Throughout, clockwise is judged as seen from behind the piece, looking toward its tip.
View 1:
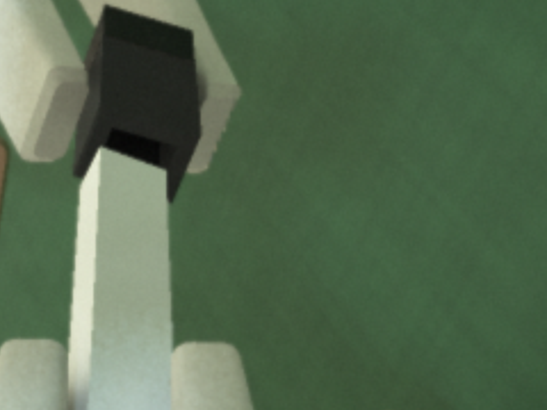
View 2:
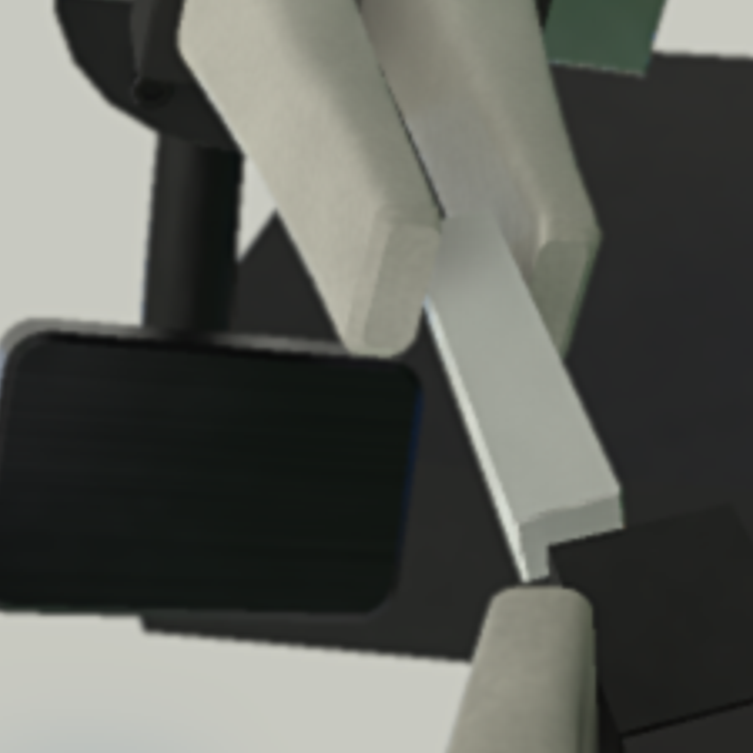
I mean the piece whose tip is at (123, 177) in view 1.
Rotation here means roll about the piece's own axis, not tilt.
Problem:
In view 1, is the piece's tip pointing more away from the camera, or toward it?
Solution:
Away
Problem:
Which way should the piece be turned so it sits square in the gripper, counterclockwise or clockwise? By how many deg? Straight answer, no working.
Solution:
Counterclockwise, 22.3°
